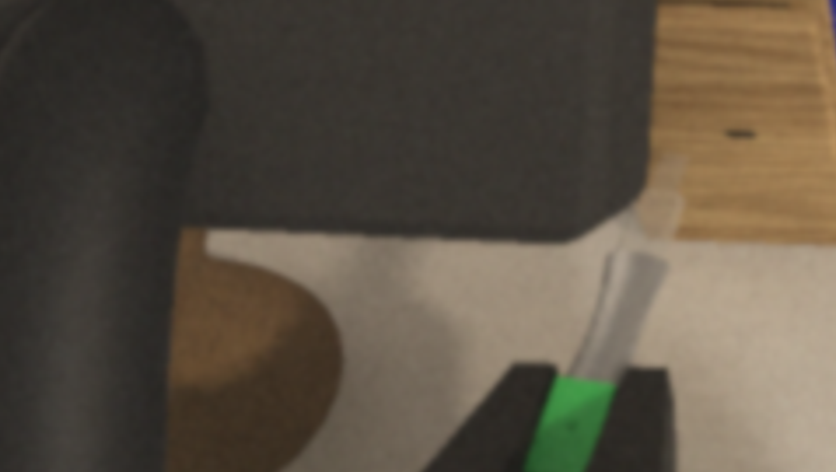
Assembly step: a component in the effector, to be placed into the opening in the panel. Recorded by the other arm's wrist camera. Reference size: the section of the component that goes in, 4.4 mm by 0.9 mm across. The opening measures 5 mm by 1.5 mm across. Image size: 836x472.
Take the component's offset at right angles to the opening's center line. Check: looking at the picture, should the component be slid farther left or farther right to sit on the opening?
Farther right
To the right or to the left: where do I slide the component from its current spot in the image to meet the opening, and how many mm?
To the right, 9 mm
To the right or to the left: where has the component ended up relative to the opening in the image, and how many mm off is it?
To the left, 9 mm
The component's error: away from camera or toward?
Away from the camera.
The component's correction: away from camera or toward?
Toward the camera.
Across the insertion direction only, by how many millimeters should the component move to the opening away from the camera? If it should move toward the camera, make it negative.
-4 mm
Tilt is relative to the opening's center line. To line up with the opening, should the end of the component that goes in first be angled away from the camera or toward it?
away
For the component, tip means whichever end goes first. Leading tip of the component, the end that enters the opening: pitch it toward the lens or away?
Away
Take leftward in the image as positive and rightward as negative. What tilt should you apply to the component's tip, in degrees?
6°
